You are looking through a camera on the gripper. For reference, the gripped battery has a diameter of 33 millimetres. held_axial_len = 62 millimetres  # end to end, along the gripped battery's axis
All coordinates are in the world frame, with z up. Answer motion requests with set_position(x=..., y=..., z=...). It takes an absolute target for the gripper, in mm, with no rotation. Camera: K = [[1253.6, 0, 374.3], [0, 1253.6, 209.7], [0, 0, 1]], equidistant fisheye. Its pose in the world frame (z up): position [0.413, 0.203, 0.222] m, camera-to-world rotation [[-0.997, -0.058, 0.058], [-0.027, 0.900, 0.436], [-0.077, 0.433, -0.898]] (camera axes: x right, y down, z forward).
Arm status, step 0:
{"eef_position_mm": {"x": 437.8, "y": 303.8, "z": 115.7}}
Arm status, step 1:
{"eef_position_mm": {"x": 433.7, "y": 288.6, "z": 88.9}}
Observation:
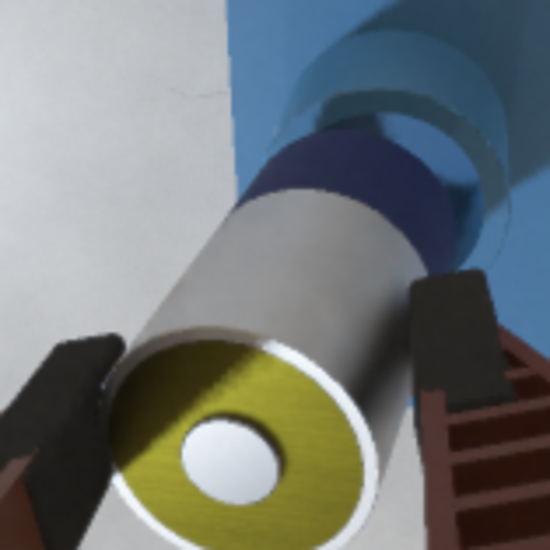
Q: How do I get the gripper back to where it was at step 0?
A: set_position(x=437.8, y=303.8, z=115.7)
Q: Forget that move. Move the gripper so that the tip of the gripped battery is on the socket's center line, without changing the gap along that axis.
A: set_position(x=430.0, y=292.4, z=88.9)
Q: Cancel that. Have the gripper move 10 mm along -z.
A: set_position(x=433.7, y=288.6, z=78.9)
